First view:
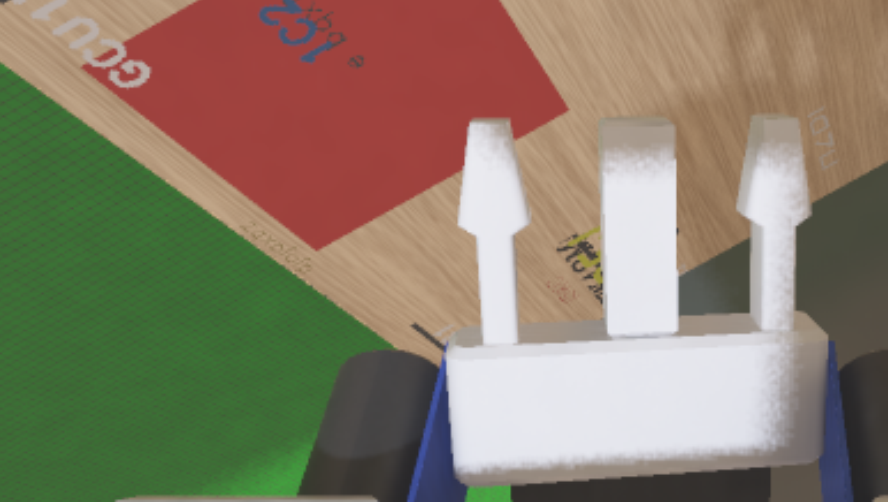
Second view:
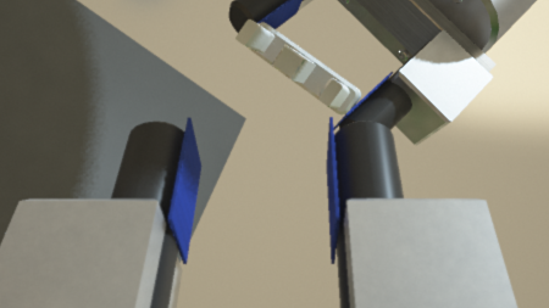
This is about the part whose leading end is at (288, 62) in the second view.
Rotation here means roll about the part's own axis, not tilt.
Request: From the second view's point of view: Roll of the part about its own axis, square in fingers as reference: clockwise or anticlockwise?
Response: Anticlockwise
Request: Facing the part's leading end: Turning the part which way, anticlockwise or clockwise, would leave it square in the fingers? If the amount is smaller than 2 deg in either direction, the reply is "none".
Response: Clockwise
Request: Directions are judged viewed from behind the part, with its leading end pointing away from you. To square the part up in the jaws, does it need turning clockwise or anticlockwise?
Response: Anticlockwise
